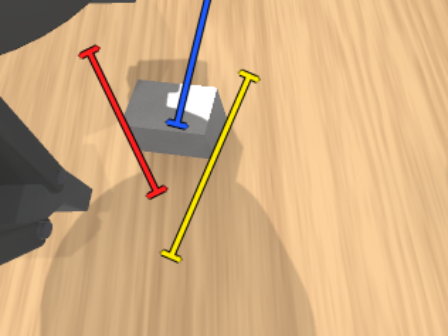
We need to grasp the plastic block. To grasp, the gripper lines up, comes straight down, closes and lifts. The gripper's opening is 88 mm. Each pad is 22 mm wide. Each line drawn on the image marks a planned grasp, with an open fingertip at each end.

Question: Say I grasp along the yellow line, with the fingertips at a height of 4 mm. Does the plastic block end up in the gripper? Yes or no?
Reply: Yes
